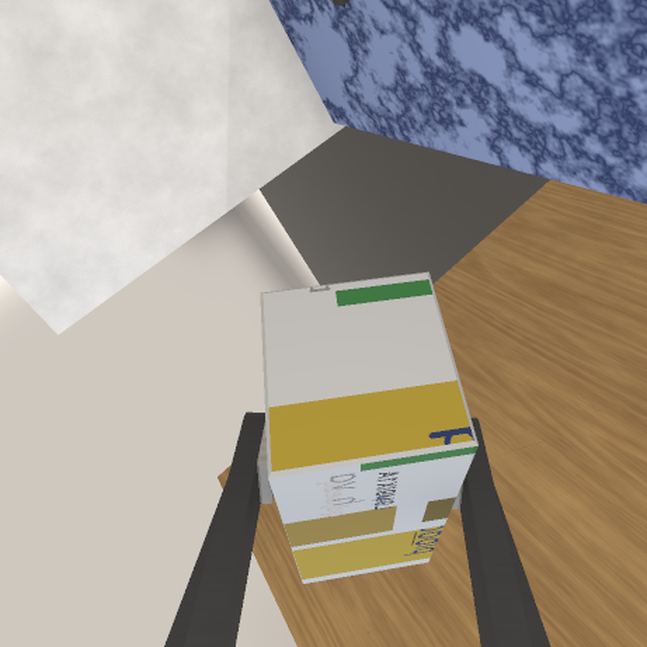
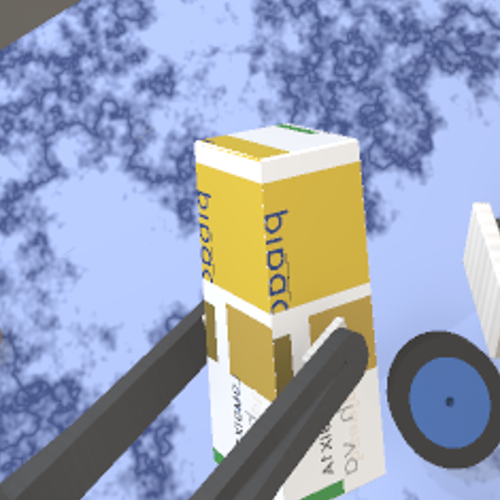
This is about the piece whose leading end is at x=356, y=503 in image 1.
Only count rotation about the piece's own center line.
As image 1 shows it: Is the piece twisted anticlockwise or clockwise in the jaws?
anticlockwise

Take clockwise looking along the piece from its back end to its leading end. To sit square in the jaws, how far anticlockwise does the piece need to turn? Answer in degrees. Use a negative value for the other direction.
-10

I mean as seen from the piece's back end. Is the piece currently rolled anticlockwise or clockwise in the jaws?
anticlockwise

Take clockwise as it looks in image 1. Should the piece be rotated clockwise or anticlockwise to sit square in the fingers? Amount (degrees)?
10° clockwise
